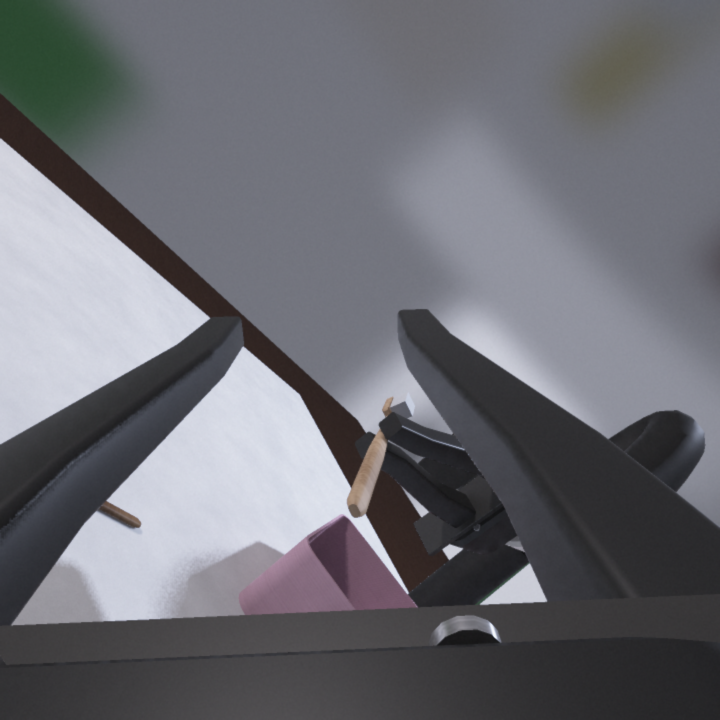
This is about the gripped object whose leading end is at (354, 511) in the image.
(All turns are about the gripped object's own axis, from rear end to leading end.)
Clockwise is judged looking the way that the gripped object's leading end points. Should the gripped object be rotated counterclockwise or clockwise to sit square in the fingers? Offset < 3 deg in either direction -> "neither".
Clockwise

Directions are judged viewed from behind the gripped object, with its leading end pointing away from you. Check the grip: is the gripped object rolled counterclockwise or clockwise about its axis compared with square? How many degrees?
Counterclockwise, 15.3 deg
